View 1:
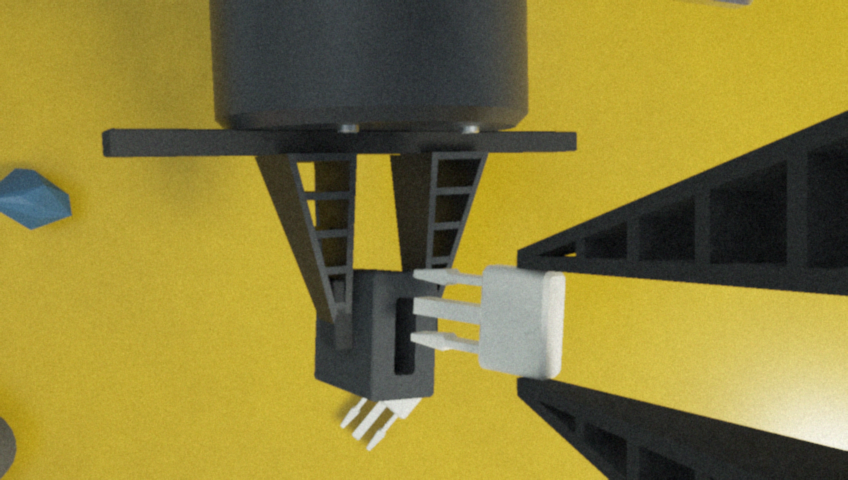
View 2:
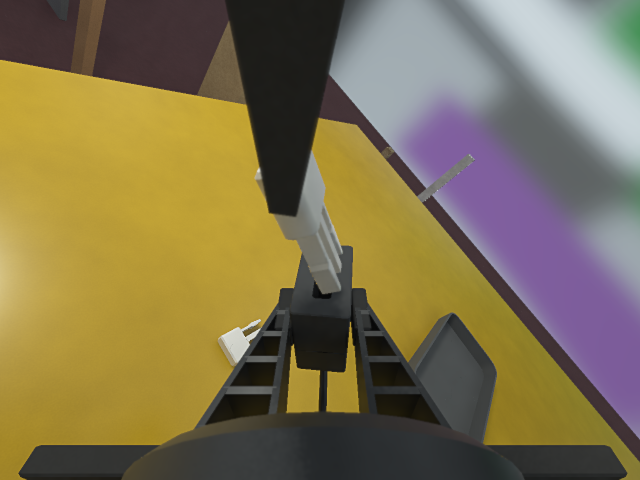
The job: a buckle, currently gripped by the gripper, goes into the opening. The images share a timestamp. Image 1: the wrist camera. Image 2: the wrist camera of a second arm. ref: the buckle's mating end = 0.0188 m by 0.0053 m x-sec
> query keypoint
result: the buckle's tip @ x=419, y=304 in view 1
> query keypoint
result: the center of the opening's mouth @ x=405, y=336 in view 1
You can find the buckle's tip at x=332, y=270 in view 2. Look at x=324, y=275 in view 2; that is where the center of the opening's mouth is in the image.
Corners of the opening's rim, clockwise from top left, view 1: x=395, y=297, x=416, y=297, x=414, y=374, x=393, y=375
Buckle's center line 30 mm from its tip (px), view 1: x=526, y=321
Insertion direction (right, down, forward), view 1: [-0.52, 0.00, 0.85]
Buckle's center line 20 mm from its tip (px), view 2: x=308, y=213
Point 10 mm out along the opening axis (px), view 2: x=324, y=253
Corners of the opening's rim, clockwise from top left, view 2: x=318, y=254, x=335, y=255, x=331, y=299, x=311, y=298
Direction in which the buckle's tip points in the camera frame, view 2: [0.32, 0.76, 0.56]
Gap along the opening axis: 12.1 mm
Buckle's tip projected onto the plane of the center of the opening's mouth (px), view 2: x=332, y=297
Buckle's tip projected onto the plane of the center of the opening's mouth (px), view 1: x=394, y=301

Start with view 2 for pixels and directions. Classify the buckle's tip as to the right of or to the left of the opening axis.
Right

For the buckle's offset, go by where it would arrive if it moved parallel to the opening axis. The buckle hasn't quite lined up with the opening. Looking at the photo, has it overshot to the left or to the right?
It has overshot to the right.

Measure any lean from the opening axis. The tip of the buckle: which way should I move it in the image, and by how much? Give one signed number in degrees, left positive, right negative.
19°

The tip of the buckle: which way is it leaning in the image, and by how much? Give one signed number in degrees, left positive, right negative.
-19°

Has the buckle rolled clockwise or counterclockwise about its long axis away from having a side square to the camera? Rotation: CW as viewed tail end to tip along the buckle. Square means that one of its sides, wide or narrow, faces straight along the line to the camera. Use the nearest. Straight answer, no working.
Clockwise

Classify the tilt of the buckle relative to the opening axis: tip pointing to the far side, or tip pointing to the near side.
Near side

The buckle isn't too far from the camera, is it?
No, it isn't.

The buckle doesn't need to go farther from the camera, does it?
Yes, it does.
